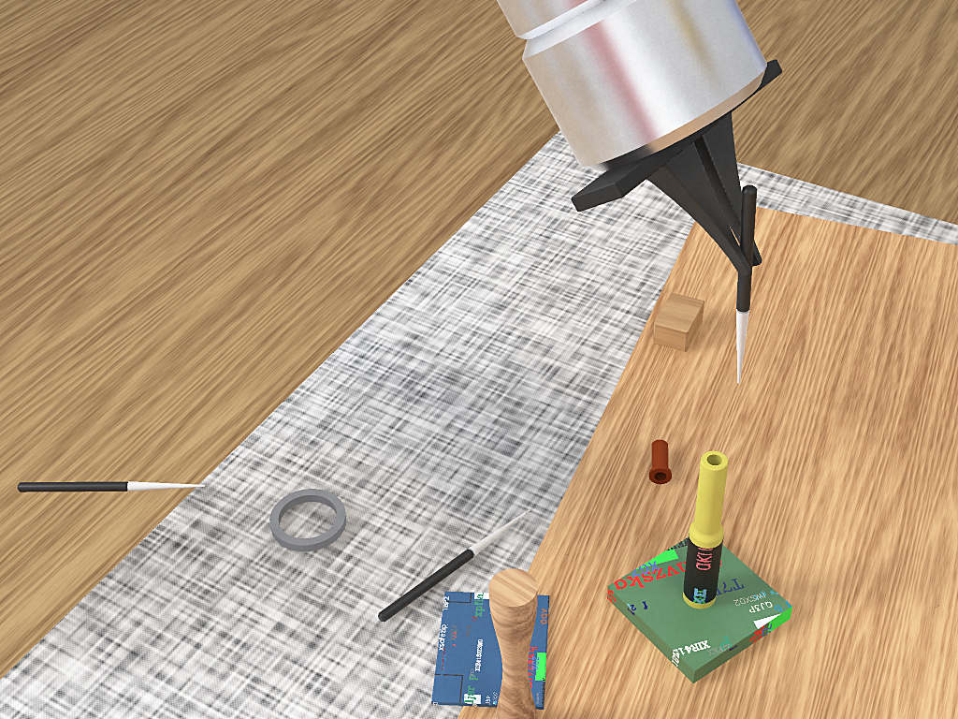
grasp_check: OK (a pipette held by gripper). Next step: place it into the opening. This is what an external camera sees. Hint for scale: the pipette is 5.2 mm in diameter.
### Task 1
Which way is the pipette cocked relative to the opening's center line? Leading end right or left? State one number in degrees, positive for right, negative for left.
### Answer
3
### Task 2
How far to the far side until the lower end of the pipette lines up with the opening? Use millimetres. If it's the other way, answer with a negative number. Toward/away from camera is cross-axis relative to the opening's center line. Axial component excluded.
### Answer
3.9
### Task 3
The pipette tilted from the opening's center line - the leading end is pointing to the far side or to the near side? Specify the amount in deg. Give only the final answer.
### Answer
4° to the far side
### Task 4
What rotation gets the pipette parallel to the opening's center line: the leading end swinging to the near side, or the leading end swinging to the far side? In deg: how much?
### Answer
4° to the near side
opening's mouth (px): [714, 460]
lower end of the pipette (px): [738, 382]
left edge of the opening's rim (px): [706, 459]
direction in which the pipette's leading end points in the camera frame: [0.09, 0.70, 0.70]
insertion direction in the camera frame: [0.03, 0.75, 0.66]
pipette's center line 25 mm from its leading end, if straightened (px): [744, 335]
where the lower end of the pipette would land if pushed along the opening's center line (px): [728, 468]
